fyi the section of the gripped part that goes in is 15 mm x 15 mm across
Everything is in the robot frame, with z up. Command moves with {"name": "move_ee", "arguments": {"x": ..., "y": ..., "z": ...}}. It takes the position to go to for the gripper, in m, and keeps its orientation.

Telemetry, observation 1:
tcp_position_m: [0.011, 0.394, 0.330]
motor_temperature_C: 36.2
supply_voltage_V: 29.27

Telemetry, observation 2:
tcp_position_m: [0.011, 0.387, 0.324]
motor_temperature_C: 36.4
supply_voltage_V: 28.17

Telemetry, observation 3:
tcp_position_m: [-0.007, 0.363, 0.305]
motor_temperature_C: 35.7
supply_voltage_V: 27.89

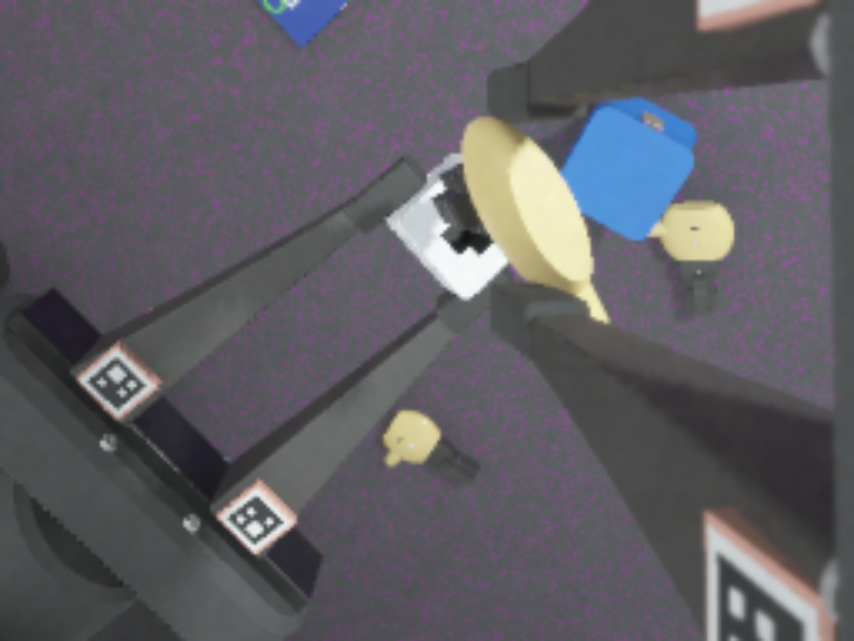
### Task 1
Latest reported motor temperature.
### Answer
35.7 C
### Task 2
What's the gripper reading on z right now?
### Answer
0.305
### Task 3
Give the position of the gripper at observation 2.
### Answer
[0.011, 0.387, 0.324]
